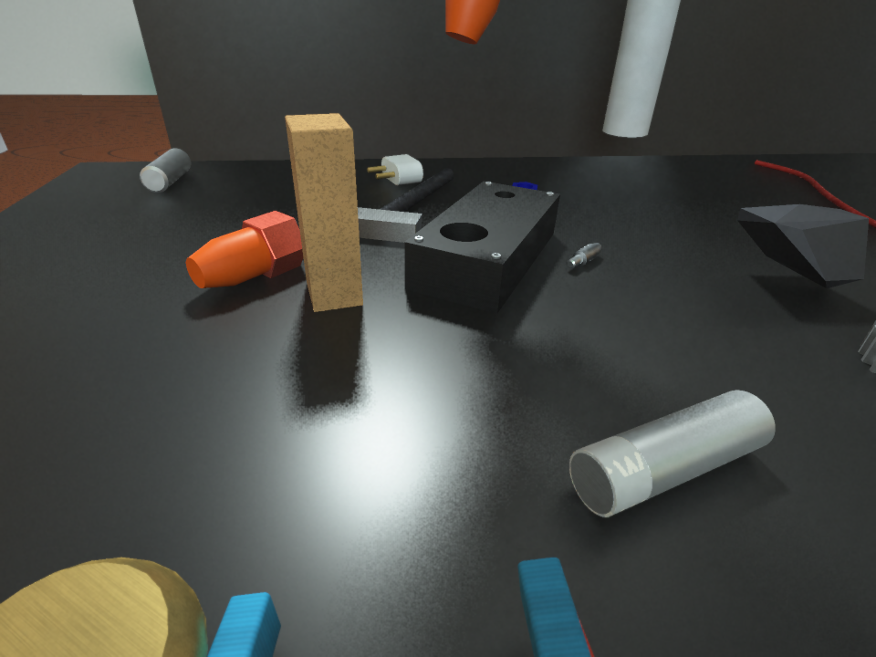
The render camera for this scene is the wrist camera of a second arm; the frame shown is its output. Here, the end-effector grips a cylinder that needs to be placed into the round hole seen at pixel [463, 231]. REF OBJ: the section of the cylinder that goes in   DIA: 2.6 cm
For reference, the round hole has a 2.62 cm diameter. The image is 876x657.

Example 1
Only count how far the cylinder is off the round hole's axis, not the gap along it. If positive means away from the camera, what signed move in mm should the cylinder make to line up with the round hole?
-34.9 mm

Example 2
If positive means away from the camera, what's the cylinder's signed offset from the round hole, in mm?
+34.9 mm

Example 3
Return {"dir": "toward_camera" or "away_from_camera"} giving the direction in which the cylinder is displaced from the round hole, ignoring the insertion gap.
{"dir": "away_from_camera"}

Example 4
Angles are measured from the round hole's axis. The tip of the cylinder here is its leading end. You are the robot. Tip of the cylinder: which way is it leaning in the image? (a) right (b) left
b

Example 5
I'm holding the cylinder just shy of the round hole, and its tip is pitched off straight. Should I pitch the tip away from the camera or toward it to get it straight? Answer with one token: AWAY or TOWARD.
AWAY

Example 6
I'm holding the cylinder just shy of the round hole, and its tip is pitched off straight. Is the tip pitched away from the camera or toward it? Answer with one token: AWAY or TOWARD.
TOWARD

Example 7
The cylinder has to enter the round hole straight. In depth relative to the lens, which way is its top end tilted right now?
Away from the lens

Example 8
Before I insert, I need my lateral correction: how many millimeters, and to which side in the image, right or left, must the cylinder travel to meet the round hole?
7.2 mm, right

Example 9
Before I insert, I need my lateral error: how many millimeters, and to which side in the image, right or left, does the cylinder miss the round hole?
7.2 mm, left

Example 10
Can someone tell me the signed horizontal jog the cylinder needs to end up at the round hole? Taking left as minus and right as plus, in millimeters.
+7.2 mm
